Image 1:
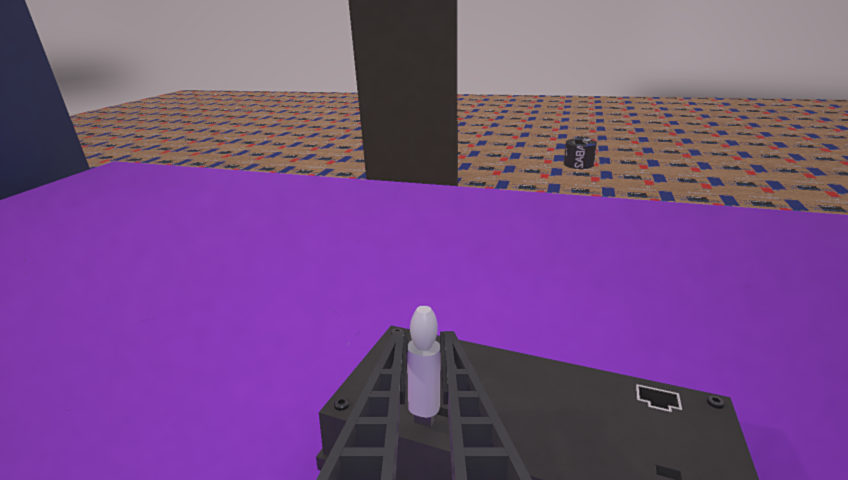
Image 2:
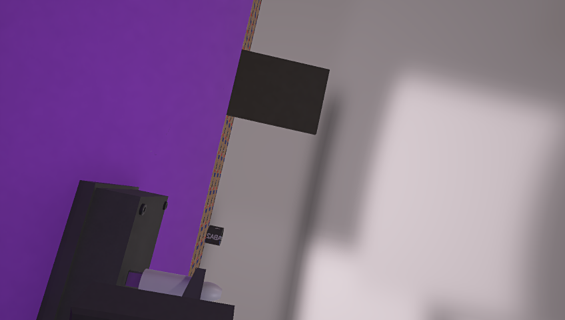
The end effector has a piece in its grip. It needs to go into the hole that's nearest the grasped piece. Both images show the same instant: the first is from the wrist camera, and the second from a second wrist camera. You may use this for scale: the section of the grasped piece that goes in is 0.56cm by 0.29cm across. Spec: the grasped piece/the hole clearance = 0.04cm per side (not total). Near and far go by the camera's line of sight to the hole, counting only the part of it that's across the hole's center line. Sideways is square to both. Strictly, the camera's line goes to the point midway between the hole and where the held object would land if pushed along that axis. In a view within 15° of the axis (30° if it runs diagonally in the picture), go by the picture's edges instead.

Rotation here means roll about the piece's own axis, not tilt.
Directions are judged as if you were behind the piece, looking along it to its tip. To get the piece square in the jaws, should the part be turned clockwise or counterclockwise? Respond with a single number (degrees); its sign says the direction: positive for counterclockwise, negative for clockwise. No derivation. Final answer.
20.9
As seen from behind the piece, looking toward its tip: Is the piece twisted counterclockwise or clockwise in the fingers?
clockwise
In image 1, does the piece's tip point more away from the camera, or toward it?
away
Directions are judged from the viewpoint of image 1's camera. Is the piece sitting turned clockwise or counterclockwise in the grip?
clockwise
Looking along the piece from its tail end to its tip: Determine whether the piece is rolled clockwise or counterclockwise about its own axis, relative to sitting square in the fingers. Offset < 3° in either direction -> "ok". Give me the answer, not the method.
clockwise
